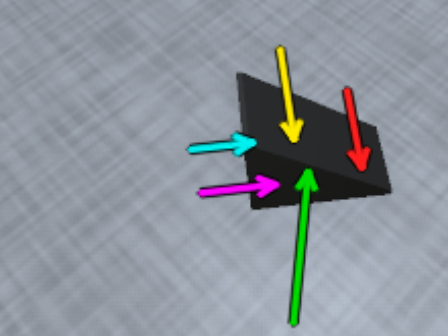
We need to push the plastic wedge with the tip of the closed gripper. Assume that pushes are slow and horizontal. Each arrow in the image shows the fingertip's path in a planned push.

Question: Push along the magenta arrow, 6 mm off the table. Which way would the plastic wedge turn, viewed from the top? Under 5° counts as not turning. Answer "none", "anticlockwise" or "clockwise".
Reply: anticlockwise
